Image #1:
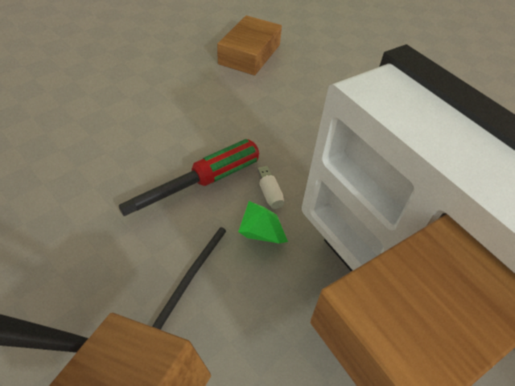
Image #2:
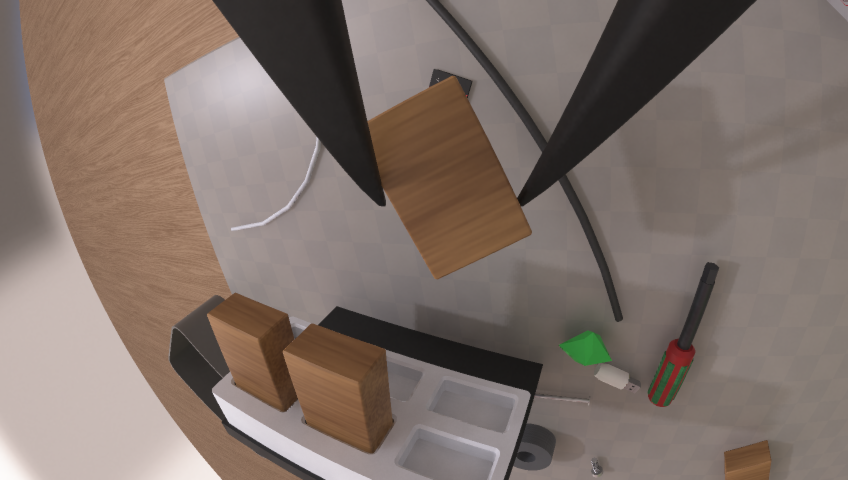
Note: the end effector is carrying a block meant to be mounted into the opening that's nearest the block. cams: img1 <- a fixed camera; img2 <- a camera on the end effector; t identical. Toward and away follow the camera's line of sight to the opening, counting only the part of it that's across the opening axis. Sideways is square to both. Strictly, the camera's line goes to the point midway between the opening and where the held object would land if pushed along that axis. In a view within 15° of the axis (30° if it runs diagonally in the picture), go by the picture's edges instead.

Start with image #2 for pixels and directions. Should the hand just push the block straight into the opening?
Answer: Not yet. Tilt the block's rear end 29° to the right and 5° nearer to the camera, pivoting on its tip. Twist it 24° clockwise, as seen from its rear end. Move the block 4.2 mm to the right and 2.9 mm nearer to the camera. Then guide it straight in.
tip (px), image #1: (160, 342)
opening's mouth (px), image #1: (342, 227)
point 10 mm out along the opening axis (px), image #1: (327, 236)
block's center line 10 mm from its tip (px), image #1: (144, 364)
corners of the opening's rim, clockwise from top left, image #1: (319, 180), (381, 246), (366, 275), (311, 212)
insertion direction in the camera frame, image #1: [0.84, -0.38, 0.39]
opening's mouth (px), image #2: (473, 403)
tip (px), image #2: (481, 247)
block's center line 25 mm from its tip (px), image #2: (454, 196)
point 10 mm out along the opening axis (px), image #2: (474, 392)
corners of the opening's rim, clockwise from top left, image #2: (444, 377), (516, 397), (504, 431), (427, 408)
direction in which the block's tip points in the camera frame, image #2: [0.47, 0.84, 0.27]
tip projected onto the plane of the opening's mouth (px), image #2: (466, 398)
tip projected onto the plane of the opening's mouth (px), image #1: (348, 236)
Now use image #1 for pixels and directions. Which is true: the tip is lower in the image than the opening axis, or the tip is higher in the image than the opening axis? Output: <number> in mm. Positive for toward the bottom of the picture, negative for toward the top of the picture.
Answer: +5.1
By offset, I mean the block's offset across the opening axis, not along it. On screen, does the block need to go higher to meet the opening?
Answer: Yes
